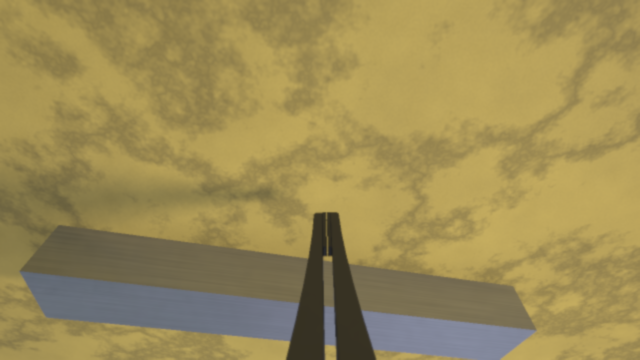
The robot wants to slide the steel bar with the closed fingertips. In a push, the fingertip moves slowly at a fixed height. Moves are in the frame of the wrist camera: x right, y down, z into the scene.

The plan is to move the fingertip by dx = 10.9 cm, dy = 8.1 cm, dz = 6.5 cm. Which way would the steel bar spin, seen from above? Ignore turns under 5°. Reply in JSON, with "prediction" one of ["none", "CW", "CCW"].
{"prediction": "CW"}
